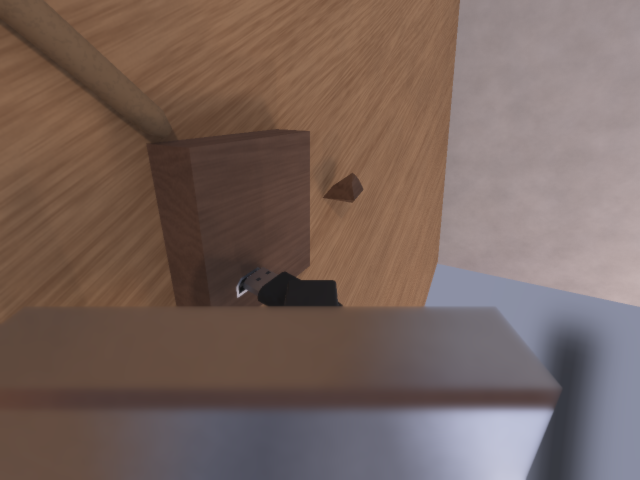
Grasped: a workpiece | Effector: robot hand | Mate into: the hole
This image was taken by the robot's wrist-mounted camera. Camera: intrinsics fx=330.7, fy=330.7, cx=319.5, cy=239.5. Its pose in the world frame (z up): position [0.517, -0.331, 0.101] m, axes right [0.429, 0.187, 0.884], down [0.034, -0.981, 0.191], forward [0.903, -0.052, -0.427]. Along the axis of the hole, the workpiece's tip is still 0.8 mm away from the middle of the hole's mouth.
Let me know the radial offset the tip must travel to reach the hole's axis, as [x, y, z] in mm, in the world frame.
[-1.4, -2.1, 0.0]
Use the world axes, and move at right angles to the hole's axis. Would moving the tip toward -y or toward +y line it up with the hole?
-y
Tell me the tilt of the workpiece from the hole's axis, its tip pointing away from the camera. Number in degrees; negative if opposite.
-6
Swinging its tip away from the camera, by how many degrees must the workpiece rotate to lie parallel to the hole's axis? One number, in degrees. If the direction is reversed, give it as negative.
6
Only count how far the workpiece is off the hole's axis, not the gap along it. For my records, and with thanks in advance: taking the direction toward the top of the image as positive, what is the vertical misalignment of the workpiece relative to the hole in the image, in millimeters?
+2.4 mm
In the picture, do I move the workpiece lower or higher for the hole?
Move it lower in the picture.
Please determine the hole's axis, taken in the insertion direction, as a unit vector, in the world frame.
[0.00, 0.00, -1.00]
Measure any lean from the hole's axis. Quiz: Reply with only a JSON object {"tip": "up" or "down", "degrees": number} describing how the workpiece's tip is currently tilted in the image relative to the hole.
{"tip": "up", "degrees": 11}
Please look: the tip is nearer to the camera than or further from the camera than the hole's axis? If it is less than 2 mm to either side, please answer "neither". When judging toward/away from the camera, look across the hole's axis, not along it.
neither
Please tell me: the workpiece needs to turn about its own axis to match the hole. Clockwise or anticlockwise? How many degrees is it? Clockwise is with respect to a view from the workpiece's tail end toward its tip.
Clockwise, 1°
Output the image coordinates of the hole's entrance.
(250, 280)
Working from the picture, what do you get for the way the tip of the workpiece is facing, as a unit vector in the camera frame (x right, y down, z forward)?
[-0.84, -0.40, 0.36]
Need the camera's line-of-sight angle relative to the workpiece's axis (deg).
62°
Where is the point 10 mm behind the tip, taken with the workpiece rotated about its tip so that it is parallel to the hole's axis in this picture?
(274, 281)
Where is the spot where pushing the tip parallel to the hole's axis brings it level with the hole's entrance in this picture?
(253, 275)
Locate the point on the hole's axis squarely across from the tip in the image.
(251, 280)
